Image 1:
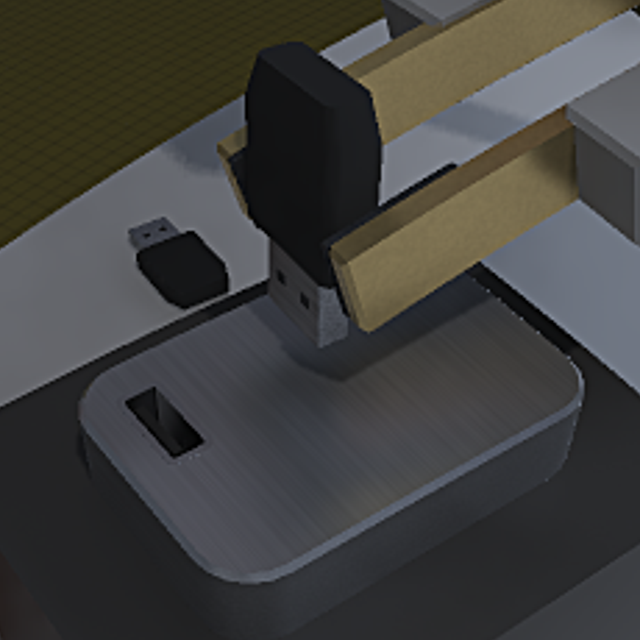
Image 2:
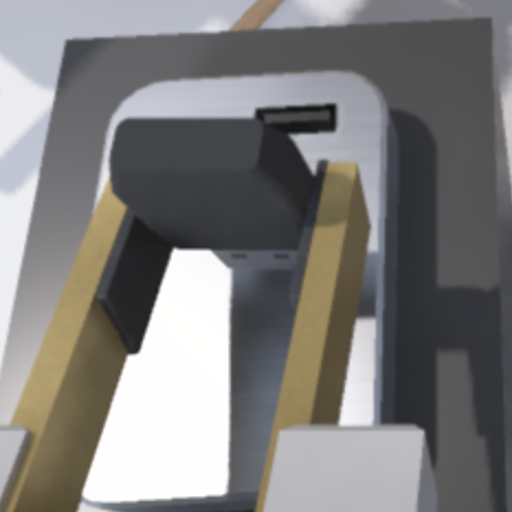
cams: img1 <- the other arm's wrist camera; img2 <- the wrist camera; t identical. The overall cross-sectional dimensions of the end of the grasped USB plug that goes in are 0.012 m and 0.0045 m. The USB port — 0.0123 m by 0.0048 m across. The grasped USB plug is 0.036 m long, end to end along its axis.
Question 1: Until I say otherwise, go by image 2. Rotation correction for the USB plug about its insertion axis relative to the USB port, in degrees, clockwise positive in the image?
-3
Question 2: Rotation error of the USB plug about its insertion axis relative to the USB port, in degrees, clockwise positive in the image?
+3
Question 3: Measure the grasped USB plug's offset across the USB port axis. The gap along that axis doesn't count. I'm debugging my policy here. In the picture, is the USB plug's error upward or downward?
Downward
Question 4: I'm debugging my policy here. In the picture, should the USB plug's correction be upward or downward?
Upward
